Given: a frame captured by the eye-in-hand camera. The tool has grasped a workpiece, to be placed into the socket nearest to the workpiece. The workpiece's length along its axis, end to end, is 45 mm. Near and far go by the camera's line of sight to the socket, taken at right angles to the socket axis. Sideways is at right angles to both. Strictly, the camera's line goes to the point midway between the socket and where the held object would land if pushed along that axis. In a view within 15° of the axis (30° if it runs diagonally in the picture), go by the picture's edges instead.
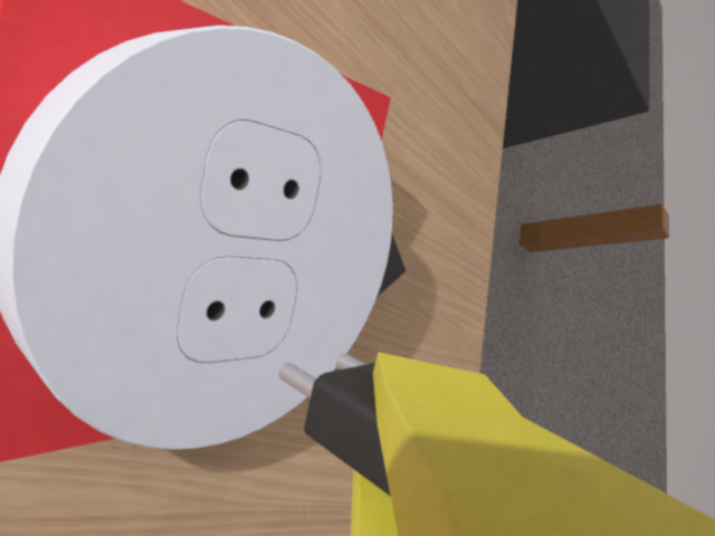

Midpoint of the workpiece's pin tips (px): (314, 364)
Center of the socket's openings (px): (242, 310)
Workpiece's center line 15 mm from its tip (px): (358, 391)
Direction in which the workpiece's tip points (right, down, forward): [-0.72, -0.27, 0.64]
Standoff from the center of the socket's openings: 42.2 mm
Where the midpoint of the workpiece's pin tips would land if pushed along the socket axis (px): (223, 310)
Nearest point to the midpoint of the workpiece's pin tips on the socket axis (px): (334, 361)

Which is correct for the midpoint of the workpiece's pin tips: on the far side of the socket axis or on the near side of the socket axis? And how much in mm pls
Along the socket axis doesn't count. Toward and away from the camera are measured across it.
Near side, 6.1 mm

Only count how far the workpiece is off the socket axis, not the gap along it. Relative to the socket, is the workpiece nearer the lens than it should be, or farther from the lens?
Nearer

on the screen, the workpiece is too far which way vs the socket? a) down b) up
a

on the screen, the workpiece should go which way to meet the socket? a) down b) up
b

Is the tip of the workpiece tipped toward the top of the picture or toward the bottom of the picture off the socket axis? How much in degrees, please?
0°

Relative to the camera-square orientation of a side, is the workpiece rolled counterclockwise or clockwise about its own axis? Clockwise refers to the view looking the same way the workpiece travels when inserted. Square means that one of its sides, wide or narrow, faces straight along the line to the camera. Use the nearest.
Counterclockwise

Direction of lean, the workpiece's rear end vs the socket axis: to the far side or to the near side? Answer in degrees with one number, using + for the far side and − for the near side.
2
